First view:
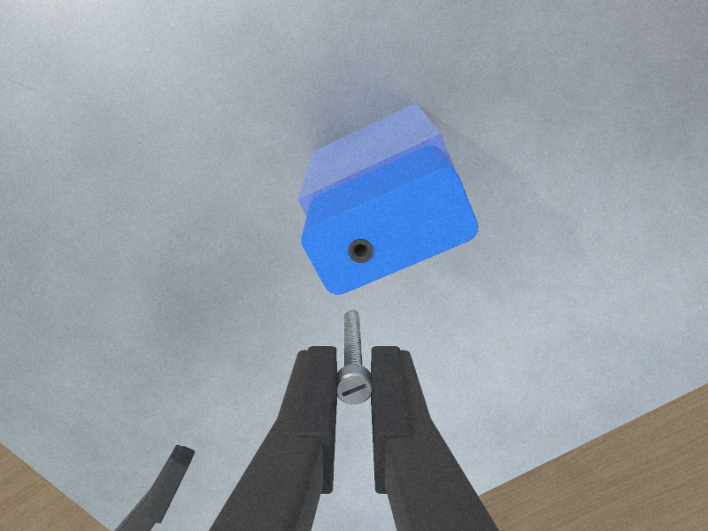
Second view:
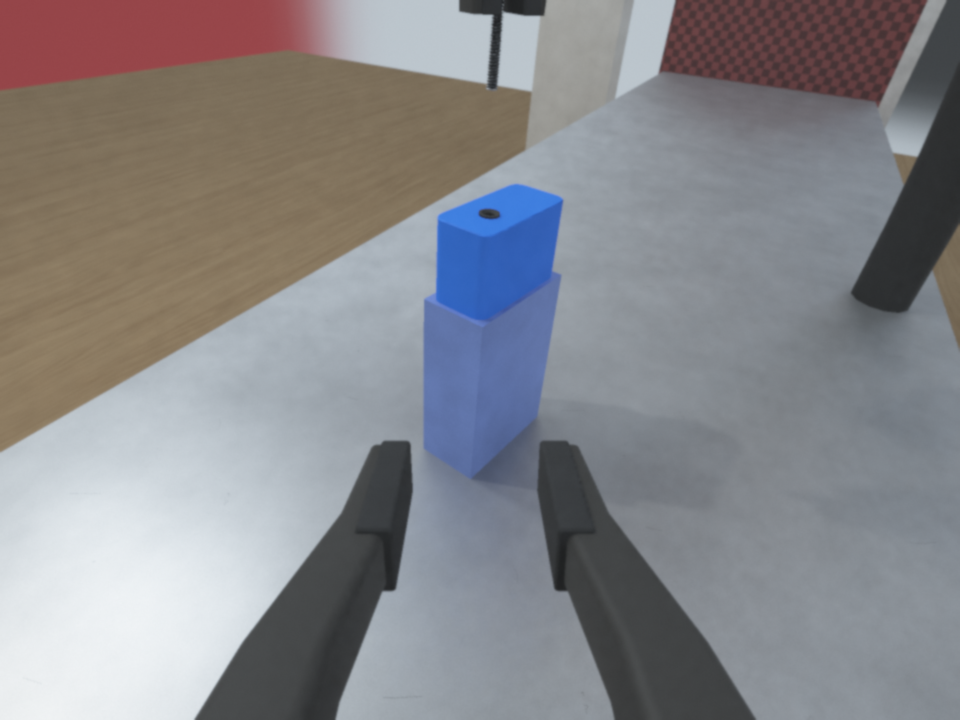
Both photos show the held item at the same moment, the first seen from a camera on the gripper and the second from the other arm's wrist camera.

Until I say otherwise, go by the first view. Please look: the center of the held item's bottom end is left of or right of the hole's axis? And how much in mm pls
Left, 3 mm
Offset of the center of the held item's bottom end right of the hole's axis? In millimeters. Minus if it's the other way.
-3
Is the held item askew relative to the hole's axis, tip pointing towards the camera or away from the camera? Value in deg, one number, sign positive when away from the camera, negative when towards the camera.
1
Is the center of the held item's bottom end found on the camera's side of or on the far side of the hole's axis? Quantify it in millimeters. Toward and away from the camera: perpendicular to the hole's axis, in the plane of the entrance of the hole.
0 mm
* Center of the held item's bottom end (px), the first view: [351, 316]
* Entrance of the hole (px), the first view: [360, 251]
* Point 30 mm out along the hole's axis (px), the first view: [361, 283]
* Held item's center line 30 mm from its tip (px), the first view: [353, 370]
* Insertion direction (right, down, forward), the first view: [0.00, -0.40, 0.91]
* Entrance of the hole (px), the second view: [489, 212]
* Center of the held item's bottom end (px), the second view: [491, 89]
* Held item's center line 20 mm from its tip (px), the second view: [496, 32]
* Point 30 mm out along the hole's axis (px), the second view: [494, 146]
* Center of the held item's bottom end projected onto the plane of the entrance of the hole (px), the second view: [483, 213]
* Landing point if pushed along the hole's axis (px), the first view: [352, 251]
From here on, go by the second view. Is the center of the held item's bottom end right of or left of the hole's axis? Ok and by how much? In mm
Left, 3 mm
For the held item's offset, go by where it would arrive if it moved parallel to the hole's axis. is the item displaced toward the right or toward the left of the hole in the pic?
toward the left
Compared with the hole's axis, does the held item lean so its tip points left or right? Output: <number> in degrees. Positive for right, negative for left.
-1
